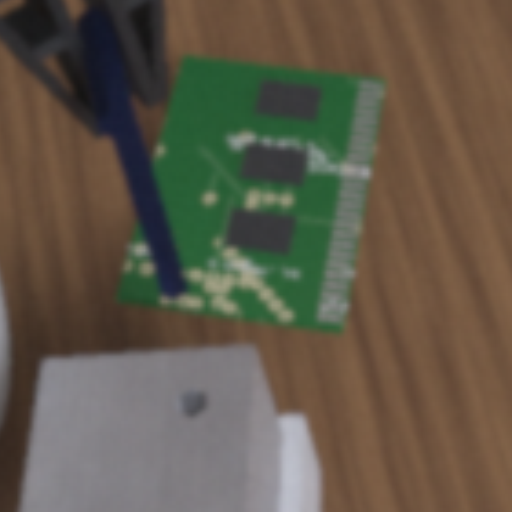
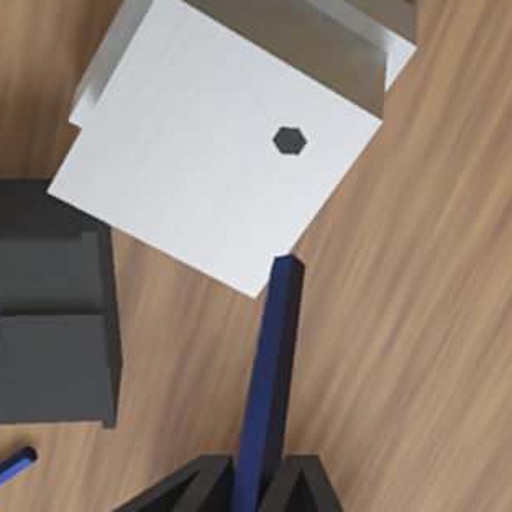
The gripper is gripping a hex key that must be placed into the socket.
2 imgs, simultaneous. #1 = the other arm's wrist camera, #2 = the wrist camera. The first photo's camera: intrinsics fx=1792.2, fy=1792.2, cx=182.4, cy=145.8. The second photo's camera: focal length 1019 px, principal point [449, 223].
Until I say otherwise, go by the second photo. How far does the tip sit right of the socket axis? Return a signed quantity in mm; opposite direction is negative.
2.8
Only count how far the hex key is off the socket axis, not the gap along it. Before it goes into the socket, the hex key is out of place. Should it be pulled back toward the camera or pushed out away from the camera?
Pulled back
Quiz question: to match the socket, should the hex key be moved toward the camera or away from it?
Toward it
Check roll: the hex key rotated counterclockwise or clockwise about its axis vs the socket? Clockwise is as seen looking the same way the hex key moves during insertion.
Counterclockwise
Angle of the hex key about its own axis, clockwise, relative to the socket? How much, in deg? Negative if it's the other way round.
-15
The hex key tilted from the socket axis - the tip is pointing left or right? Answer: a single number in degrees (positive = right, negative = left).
-2
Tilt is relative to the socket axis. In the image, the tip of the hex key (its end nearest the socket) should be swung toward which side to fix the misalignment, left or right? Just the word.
right
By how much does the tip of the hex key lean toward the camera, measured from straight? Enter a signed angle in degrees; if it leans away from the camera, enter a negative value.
-2°
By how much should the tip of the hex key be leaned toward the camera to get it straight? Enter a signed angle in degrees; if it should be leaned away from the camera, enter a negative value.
2°
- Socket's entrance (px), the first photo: [192, 402]
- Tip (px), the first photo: [175, 290]
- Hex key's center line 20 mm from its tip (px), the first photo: [137, 169]
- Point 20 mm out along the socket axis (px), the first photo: [155, 306]
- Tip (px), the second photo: [287, 267]
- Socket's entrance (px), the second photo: [289, 141]
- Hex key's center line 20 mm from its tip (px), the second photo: [267, 401]
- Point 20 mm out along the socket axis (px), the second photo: [266, 234]
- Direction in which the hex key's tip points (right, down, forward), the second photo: [-0.06, -0.50, 0.86]
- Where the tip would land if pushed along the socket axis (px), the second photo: [311, 155]
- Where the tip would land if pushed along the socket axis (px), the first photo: [215, 402]
